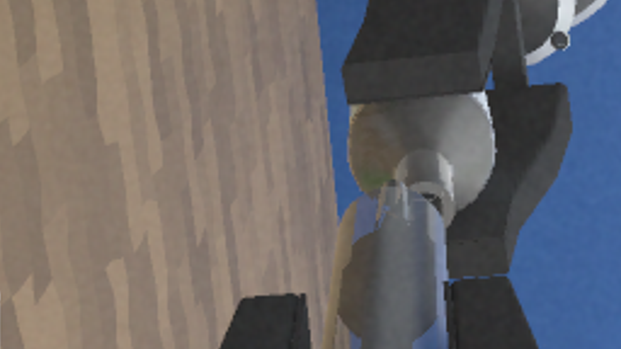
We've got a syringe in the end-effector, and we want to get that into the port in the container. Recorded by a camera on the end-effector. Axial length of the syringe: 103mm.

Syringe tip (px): (393, 191)
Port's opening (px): (425, 209)
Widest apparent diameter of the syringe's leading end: 26 px
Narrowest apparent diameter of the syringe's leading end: 25 px
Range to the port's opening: 22.0 cm
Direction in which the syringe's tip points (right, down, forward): [-0.04, -0.26, 0.97]
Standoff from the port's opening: 7.6 mm
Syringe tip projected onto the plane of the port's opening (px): (393, 174)
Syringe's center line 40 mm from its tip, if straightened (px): (394, 308)

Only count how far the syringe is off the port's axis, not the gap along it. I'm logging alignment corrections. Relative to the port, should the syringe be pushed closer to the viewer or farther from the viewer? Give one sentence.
It should be pushed farther from the viewer.

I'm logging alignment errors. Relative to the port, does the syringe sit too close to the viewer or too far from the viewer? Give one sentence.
It sits too close to the viewer.

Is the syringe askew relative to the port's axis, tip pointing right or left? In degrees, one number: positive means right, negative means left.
1
